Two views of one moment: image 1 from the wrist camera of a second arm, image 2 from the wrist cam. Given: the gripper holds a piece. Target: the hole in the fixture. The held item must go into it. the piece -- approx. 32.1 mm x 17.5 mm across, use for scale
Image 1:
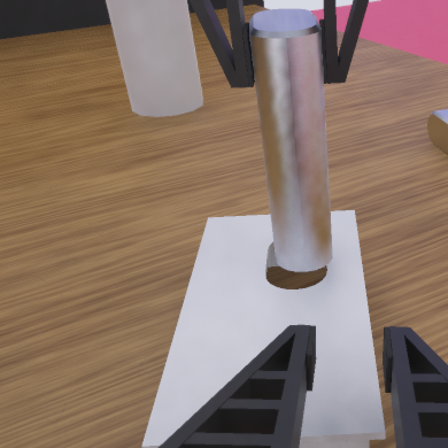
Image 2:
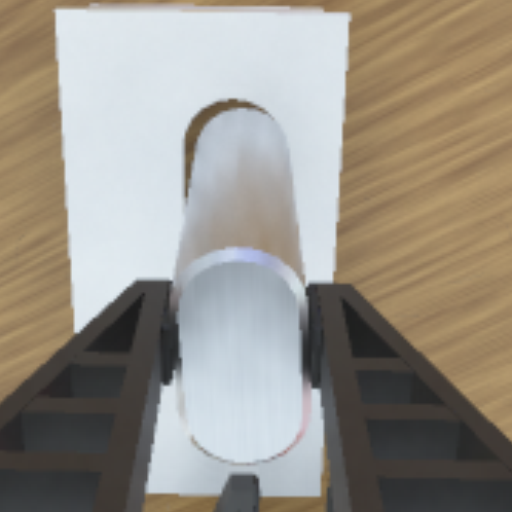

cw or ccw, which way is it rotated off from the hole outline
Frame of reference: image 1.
ccw
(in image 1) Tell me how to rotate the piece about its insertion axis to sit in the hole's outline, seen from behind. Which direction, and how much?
Clockwise, 4.1 degrees
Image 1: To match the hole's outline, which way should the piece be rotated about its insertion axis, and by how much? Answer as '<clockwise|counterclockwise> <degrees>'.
clockwise 4.1
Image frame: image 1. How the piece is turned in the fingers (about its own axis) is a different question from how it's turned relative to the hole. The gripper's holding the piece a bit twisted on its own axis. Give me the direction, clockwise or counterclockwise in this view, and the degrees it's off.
Counterclockwise, 4.1°
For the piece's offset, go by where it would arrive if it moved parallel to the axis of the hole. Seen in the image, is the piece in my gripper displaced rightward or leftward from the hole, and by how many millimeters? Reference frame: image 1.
Rightward, 2.4 mm
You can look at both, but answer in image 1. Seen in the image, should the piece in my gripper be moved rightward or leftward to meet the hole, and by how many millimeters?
Leftward, 2.4 mm
